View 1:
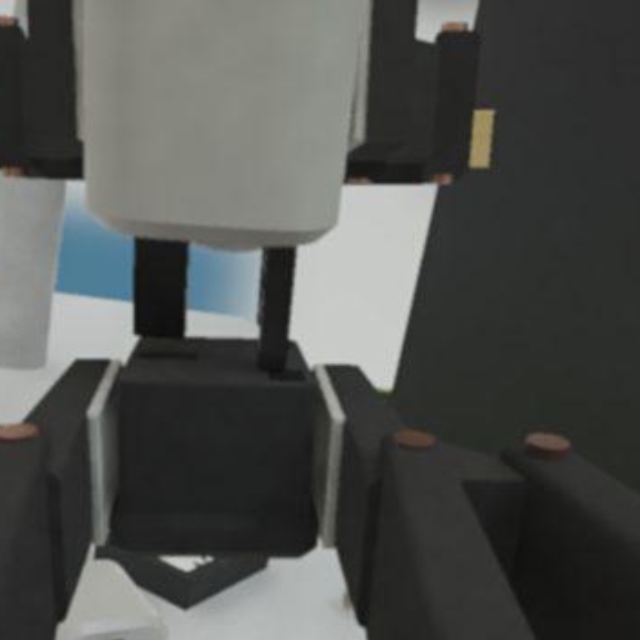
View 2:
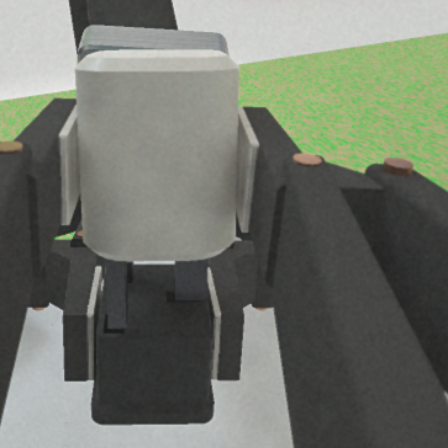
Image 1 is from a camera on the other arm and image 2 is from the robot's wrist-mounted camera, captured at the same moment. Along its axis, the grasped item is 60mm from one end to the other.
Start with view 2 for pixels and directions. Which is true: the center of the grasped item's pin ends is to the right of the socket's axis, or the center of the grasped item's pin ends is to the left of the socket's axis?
right
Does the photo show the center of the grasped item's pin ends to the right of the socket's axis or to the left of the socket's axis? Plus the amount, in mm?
right, 2 mm
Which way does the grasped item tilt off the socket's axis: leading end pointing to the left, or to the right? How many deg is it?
right, 2.3°
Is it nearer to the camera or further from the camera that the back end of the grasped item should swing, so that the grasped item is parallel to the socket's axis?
nearer
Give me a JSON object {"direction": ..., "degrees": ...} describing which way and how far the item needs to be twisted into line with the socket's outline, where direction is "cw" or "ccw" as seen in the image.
{"direction": "ccw", "degrees": 1.9}
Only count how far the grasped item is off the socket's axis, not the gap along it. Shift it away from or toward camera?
Away
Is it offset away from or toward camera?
Toward
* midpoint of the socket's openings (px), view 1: [217, 356]
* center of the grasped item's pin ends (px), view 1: [208, 338]
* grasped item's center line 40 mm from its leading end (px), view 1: [223, 52]
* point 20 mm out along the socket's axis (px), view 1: [220, 219]
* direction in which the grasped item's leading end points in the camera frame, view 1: [-0.07, 0.91, 0.41]
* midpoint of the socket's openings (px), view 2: [154, 296]
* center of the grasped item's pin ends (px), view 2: [160, 298]
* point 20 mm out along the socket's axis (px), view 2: [156, 226]
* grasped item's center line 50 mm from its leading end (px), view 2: [158, 97]
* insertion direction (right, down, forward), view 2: [-0.04, 0.94, 0.33]
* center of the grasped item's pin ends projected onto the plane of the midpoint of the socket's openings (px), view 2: [160, 305]
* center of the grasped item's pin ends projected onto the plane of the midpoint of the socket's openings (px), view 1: [208, 351]
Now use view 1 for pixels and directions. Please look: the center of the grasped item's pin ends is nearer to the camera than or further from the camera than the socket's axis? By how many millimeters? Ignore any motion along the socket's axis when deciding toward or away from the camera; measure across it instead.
further, 4 mm
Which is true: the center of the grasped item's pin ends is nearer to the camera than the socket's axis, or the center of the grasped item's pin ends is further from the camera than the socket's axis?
further
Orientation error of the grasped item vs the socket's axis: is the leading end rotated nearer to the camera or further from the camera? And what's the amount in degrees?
further, 6.2°
